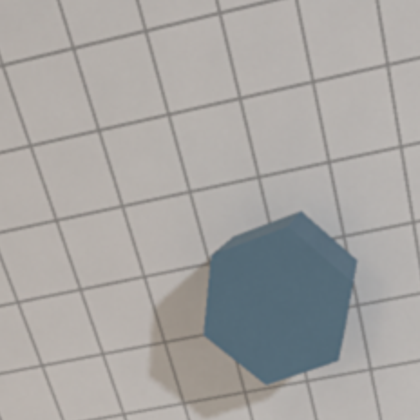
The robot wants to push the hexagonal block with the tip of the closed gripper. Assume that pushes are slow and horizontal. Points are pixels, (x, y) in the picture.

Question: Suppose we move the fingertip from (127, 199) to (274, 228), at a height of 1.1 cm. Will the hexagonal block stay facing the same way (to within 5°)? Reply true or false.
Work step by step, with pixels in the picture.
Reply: In the picture, it goes mostly right.
The center of mass is at (284, 296). Projected to the push's height, it's at (287, 290).
The push's line passes above the center of mass.
Pushing right, above the center of mass, turns it clockwise.
Answer: false
